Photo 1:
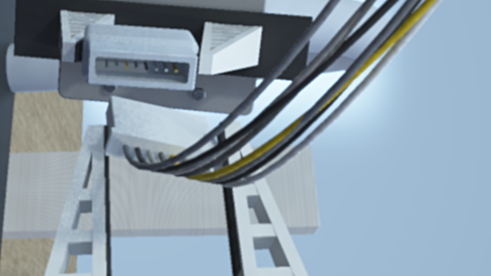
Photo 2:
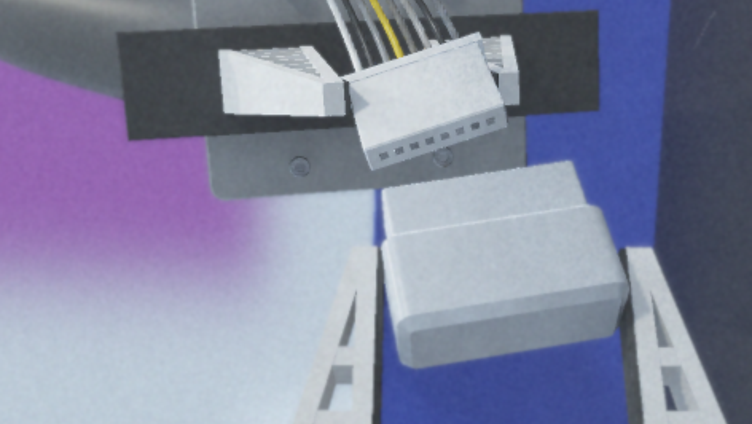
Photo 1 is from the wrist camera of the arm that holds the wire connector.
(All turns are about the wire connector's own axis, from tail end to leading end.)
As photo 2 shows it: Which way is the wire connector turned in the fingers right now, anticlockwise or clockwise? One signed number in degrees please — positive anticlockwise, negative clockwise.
16
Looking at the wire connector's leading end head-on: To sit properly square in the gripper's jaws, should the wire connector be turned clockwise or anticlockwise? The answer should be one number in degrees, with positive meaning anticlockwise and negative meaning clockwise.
-16
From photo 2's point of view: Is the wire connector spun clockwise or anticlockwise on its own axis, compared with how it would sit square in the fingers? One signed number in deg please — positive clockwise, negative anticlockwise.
-16
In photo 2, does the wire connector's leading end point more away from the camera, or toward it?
Toward
